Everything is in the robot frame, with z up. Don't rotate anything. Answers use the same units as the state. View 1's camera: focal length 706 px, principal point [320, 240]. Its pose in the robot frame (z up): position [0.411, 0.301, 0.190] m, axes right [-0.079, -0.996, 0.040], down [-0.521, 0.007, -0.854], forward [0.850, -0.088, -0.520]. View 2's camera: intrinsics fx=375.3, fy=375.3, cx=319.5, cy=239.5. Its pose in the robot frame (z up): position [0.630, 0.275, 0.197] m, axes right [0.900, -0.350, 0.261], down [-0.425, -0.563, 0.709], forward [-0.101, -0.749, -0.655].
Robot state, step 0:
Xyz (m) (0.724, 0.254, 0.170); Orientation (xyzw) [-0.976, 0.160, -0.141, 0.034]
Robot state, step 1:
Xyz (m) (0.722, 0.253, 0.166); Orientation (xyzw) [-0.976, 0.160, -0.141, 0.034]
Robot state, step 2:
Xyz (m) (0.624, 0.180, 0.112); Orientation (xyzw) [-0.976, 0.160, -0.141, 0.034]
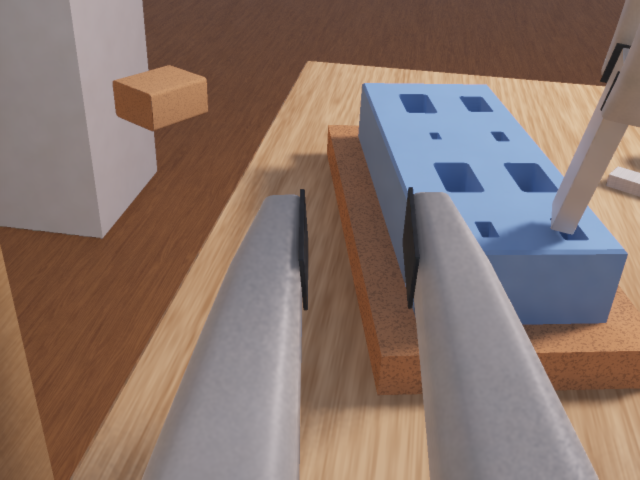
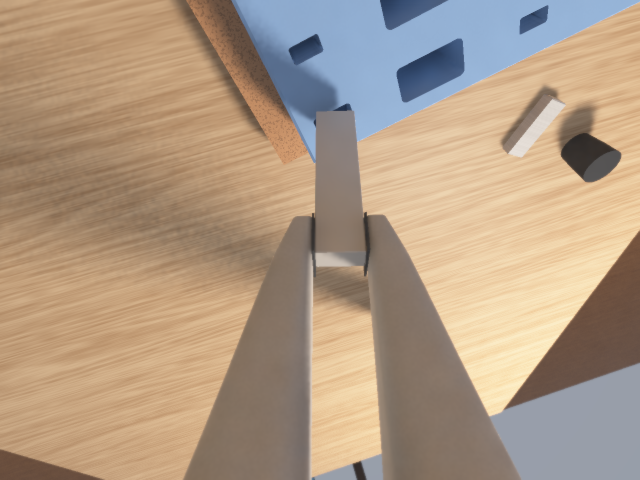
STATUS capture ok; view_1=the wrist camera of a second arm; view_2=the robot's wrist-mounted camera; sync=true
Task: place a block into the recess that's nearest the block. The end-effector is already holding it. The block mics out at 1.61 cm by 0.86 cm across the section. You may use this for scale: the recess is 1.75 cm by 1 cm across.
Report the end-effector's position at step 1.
(0.722, 0.253, 0.166)
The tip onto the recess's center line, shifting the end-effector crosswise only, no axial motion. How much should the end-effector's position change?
(0.000, -0.004, 0.000)
